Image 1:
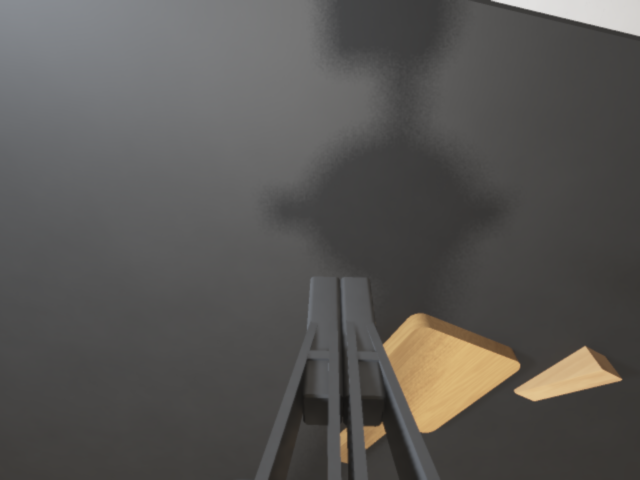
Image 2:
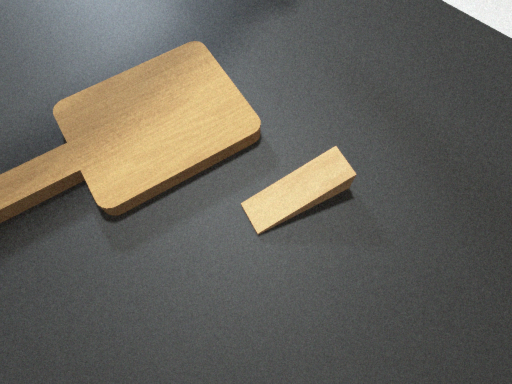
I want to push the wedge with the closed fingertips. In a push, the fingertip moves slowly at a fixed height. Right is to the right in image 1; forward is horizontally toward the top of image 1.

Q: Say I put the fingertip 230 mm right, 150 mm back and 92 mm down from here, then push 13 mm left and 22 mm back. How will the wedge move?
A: It slides along with almost no turn.
